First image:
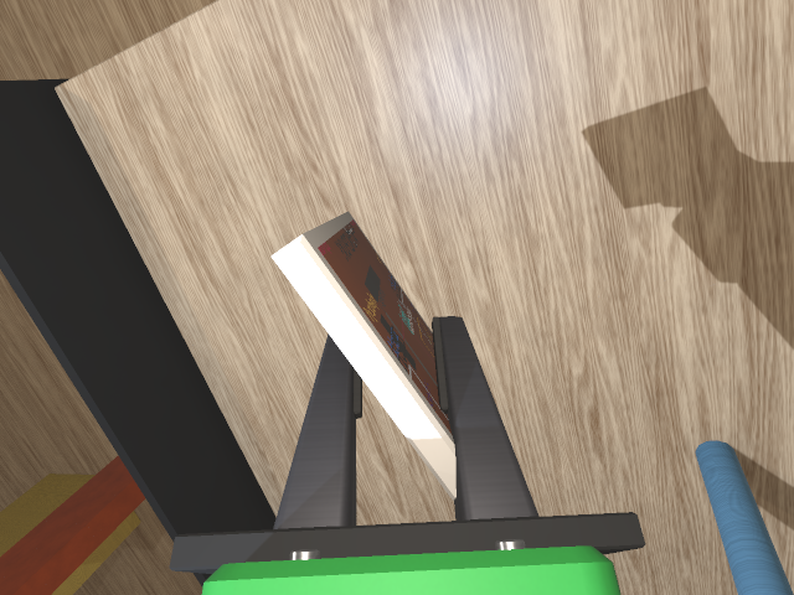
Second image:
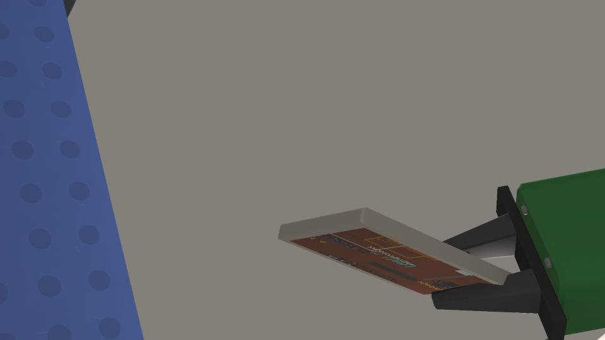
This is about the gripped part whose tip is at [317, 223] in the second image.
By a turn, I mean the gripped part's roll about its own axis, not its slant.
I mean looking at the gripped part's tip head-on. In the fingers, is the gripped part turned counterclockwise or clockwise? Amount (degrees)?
Clockwise, 31.5°

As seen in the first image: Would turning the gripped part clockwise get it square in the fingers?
Yes

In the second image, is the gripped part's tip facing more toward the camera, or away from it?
Toward

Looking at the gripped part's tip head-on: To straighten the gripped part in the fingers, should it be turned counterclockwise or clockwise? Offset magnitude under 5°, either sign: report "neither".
Counterclockwise

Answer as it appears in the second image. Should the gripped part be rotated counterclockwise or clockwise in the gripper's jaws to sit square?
Counterclockwise
